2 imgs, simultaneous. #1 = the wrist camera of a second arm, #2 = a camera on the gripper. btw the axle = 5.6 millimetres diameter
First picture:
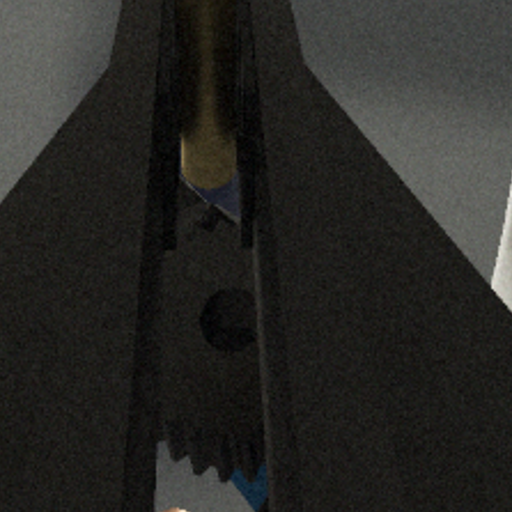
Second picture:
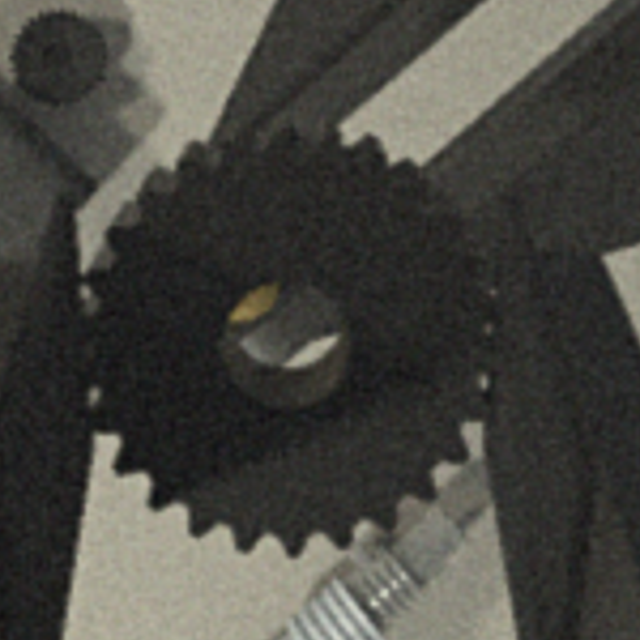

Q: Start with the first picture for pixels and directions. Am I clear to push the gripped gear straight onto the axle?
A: Not yet. Swing the gripped gear's tail end 6° left and 5° closer to the camera, pivoting on its leading end. Move the gripped gear 2.1 mm left and 2.5 mm farther from the camera. Then guide it straight on.
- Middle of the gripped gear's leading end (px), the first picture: [231, 318]
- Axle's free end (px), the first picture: [209, 172]
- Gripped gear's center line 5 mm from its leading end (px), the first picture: [235, 344]
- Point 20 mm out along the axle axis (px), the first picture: [212, 304]
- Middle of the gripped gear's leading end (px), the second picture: [287, 310]
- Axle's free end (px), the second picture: [240, 282]
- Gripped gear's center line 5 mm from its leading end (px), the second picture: [287, 332]
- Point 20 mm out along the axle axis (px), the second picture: [231, 314]
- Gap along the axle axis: 18.8 mm
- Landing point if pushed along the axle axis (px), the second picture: [285, 281]
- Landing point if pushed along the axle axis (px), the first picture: [230, 192]

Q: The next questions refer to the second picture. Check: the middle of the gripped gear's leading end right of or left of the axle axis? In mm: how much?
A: Right, 3.3 mm

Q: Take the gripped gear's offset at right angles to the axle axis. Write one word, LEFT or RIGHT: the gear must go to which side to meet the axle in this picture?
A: LEFT
